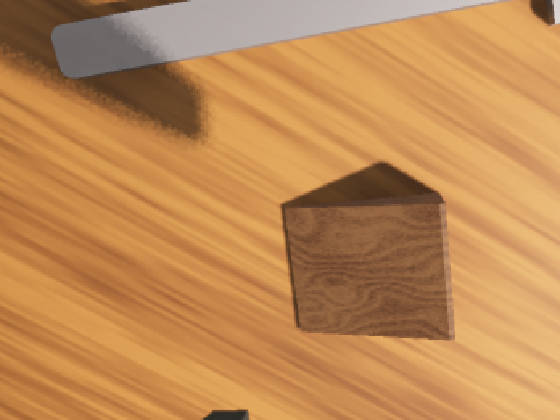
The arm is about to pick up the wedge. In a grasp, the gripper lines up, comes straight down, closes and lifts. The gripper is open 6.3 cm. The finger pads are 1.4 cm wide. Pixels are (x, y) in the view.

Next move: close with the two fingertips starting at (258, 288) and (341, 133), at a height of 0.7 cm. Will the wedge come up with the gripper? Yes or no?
No
